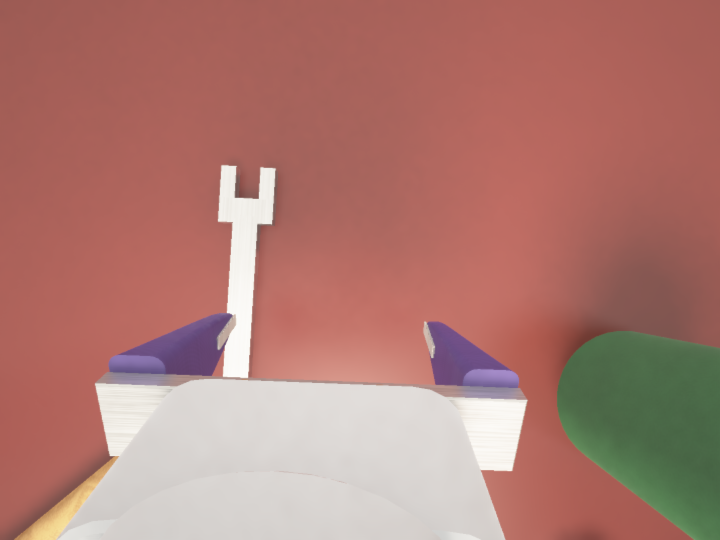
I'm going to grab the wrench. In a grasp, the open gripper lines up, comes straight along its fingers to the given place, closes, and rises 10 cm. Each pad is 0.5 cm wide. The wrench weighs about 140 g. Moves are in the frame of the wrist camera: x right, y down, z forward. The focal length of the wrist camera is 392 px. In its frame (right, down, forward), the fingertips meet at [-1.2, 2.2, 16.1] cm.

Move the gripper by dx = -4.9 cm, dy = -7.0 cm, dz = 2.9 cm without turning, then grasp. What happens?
The fingers miss it, and close on air.
